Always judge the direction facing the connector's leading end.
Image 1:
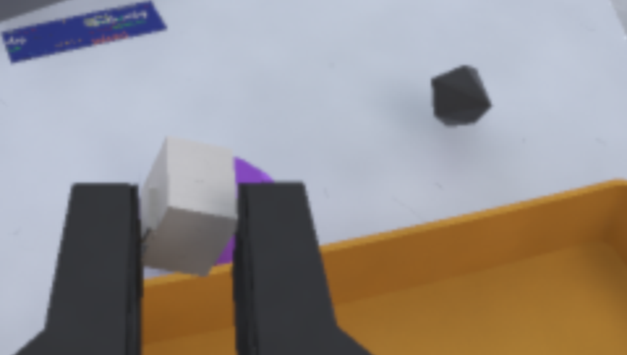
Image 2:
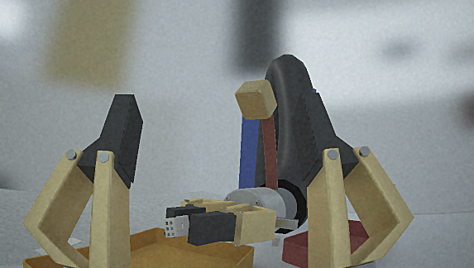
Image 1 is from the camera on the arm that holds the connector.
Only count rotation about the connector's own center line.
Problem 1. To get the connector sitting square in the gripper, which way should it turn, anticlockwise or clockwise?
clockwise
